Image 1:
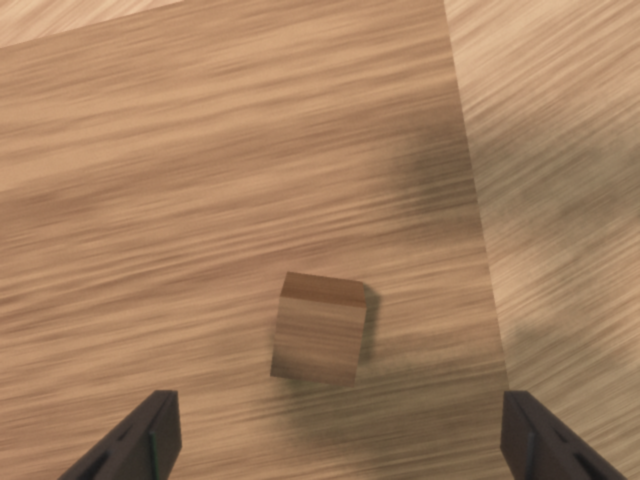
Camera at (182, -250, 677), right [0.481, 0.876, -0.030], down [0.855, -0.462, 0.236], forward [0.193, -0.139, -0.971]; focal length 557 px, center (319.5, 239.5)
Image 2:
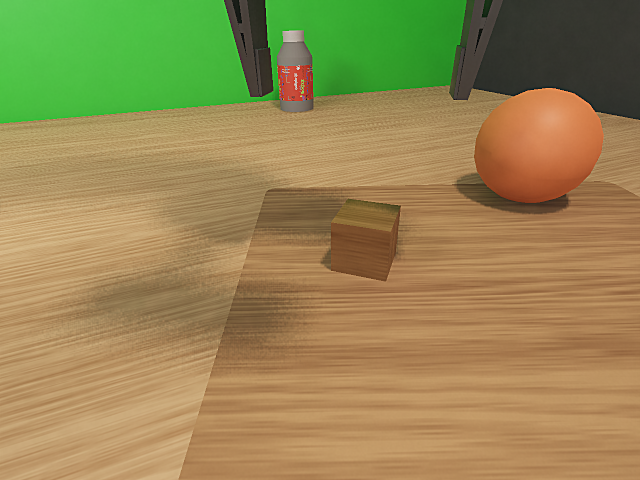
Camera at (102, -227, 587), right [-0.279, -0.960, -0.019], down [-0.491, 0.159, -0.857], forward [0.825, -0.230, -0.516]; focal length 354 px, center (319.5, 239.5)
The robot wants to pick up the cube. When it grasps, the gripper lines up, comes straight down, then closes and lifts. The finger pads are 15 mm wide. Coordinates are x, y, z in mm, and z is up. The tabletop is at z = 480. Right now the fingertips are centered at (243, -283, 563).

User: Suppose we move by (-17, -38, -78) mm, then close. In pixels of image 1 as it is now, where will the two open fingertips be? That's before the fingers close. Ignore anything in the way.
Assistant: (127, 310) and (325, 309)

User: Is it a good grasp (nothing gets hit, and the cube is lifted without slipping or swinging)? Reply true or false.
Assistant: false

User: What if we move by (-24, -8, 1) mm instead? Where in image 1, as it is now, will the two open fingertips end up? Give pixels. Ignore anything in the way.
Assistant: (91, 350) and (422, 350)

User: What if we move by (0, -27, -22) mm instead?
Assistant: (120, 415) and (387, 416)
